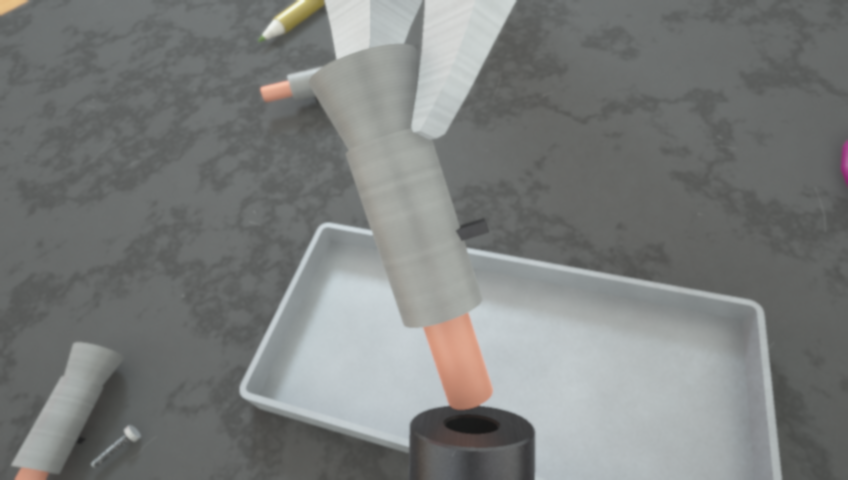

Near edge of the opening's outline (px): [471, 433]
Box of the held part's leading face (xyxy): [449, 386, 492, 409]
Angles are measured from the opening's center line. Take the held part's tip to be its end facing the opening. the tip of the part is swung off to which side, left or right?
right
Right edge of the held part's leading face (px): [492, 391]
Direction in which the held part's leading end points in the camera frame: [0.31, 0.95, 0.09]
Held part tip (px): [471, 397]
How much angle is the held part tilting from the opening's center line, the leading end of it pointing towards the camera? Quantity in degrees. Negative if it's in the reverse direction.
-10
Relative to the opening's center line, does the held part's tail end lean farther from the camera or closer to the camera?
Closer
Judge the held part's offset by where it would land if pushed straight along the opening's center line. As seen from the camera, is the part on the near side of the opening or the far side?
far
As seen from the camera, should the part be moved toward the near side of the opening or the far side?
near
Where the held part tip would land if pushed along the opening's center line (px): [470, 413]
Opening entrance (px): [471, 423]
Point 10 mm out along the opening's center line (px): [472, 371]
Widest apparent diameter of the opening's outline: 52 px
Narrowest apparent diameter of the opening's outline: 18 px
